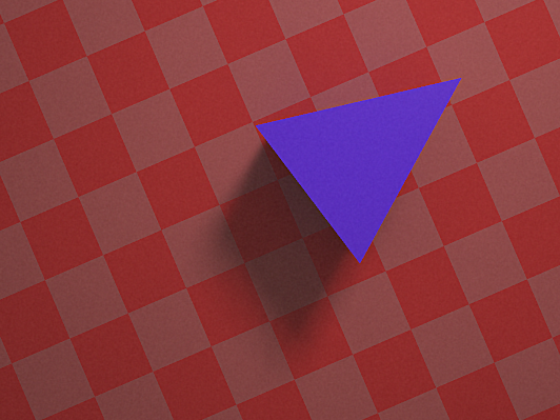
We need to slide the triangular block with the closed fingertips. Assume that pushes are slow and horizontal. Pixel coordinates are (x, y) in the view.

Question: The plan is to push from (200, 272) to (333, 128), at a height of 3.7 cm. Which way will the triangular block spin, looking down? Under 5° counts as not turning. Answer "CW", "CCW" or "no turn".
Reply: CW
